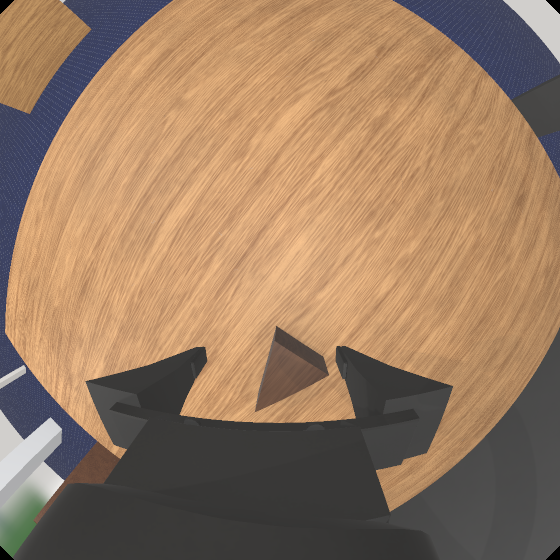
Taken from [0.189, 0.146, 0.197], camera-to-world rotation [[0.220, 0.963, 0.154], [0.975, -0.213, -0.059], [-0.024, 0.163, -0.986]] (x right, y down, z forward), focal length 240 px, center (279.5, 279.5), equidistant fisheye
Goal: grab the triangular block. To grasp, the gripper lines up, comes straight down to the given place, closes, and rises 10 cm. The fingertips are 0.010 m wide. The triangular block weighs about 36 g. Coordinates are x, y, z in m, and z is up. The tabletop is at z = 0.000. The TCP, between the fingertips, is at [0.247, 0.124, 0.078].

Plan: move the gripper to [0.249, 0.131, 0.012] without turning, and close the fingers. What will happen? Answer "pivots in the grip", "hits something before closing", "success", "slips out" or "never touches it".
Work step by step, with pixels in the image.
Open fingertips: [240, 319] and [329, 317]
Their height above the table: 0.012 m
Way in: clear.
Between the pads: nothing. They close 0.006 m to the side of it.
Answer: never touches it

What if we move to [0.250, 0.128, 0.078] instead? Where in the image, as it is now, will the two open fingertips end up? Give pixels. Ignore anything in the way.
[215, 358] and [343, 356]

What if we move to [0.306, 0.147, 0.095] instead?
[268, 442] and [386, 432]

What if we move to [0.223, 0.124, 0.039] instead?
[214, 297] and [319, 296]

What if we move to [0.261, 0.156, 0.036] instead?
[270, 337] and [367, 333]
